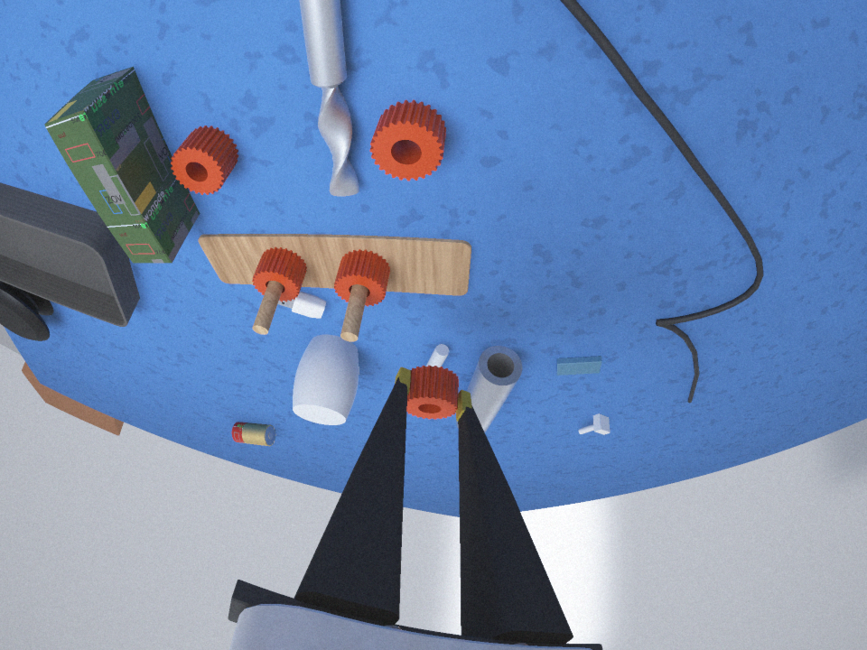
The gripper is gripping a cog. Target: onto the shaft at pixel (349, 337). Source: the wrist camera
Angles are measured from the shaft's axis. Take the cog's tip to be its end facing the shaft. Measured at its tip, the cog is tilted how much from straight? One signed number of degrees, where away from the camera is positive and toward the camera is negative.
+2°
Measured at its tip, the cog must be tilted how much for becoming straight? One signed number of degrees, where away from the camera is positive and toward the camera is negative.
-2°
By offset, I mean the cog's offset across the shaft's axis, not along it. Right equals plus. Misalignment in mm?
42 mm
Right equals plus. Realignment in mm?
-42 mm
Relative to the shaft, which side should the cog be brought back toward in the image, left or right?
Left
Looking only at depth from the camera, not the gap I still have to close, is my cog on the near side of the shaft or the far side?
It's on the far side.
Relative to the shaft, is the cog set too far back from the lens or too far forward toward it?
Too far back from the lens, 16 mm.
